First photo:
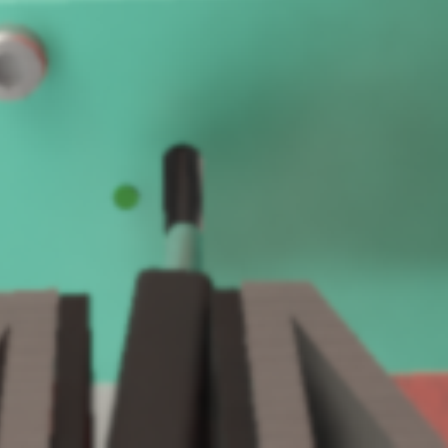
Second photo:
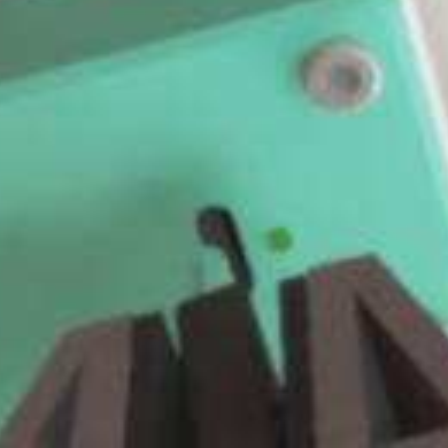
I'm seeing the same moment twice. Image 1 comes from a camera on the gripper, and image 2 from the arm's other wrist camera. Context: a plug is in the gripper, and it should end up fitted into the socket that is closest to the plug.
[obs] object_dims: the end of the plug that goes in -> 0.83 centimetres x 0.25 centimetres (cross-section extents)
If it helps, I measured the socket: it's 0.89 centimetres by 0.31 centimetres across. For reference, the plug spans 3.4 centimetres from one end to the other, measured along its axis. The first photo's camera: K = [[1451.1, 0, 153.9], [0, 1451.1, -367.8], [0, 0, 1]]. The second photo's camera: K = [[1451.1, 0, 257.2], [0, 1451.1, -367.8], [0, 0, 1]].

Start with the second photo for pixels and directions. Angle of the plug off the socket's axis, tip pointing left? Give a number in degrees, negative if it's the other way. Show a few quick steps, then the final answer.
Tip at (219, 292)
10 mm back along its center line: (239, 391)
If it were straight, that would be at (218, 398)
The difference has a component of 20.5 px right
At about 15.04 px/mm, that's 20.5 / 15.04 = 1.4 mm
Its tail end leans asin(1.4 / 10) = 8° that way, so its tip points left
Answer: 8
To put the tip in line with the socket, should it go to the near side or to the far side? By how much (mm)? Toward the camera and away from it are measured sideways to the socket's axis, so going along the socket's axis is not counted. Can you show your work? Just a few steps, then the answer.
The second photo: tip at (219, 292), socket at (225, 252)
The first photo: tip at (186, 269), socket at (182, 193)
Let g be the gap along the axis, d the offset away from the second photo's camera, and s the offset to the right in the second photo
s ≈ -0.5 mm
In the second photo it looks 2.6 mm out along the axis: 0.63 g + 0.78 d = 2.6
In the first photo it looks 5.2 mm out along the axis: 0.61 g - 0.75 d - 0.25 s = 5.2
Solving: g = 6.2 mm, d = -1.7 mm
Answer: Far side, 1.7 mm
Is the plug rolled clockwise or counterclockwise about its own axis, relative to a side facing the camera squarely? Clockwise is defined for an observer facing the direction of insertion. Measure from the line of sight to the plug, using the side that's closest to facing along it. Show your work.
Across its tip, its midline runs from (202, 298) to (235, 286)
Square to the camera, that would run from (202, 296) to (235, 287)
So it's rolled about 7° counterclockwise
Answer: Counterclockwise
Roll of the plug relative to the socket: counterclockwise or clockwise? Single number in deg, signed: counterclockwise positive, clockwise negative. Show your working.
Across its tip, its midline runs from (202, 298) to (235, 286)
Matched to the socket, that would run from (202, 298) to (235, 286)
So it's rolled about 0°
Answer: 0
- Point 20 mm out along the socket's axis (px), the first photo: (195, 398)
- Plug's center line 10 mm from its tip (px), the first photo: (171, 374)
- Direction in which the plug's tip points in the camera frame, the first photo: [0.12, -0.28, 0.95]
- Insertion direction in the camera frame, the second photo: [-0.02, -0.27, 0.96]
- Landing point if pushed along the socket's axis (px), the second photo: (219, 234)
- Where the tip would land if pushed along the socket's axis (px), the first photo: (183, 212)
